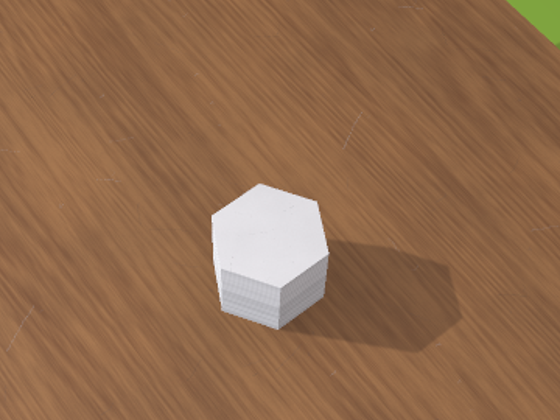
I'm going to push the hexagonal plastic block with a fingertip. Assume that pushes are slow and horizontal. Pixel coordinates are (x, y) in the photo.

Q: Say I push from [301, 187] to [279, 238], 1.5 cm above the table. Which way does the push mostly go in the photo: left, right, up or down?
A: down

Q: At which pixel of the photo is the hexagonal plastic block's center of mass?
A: [268, 257]

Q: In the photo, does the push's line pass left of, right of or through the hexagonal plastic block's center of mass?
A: Through it

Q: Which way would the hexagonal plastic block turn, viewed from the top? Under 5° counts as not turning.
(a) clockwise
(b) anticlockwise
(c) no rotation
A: c
